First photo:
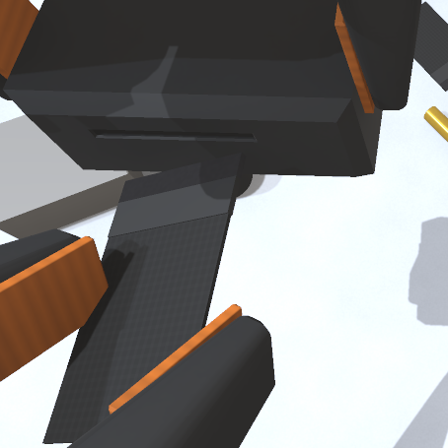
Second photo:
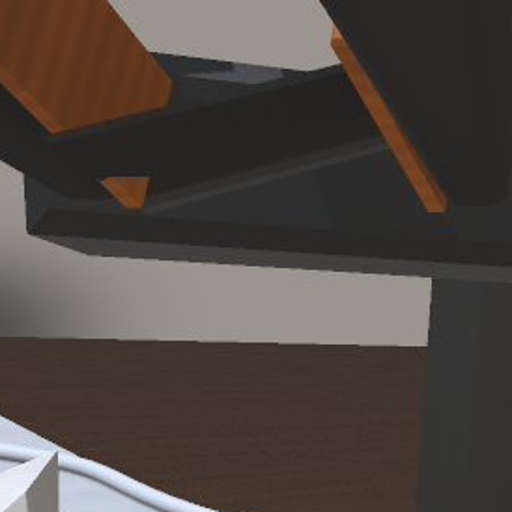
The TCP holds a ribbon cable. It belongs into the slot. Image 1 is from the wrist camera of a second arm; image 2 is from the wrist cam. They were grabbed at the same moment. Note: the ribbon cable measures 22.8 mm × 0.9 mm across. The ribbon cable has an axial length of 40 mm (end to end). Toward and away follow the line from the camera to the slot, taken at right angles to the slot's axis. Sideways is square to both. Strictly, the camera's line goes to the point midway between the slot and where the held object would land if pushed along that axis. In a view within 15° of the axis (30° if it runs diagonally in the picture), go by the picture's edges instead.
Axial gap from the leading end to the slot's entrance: 2 mm
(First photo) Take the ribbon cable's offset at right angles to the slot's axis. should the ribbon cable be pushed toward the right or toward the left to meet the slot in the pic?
toward the left
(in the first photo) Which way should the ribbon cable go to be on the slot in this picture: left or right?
left
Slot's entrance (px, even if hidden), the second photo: (272, 128)
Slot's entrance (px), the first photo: (173, 135)
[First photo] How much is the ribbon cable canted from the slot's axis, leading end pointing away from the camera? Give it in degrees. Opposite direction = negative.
0
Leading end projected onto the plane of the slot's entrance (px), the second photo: (272, 178)
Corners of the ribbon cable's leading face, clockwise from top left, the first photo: (125, 180), (241, 152), (245, 155), (130, 184)
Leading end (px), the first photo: (183, 168)
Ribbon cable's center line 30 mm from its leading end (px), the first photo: (129, 361)
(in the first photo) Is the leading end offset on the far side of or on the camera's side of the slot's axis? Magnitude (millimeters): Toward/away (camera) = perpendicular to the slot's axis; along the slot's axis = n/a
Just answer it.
Far side, 4 mm
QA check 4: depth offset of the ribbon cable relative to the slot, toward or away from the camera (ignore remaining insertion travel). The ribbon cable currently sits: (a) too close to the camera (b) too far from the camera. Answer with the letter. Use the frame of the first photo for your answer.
b
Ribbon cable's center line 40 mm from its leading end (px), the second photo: (235, 94)
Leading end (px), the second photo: (271, 175)
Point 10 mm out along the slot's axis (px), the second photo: (265, 108)
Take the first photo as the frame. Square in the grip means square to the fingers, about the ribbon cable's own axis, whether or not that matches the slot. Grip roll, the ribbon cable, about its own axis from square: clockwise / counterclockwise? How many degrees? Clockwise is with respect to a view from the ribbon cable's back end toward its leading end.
Counterclockwise, 19°
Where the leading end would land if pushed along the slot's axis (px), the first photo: (187, 155)
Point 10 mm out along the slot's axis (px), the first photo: (155, 194)
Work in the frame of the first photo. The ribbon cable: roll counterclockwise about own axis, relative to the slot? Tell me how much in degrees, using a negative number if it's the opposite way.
21
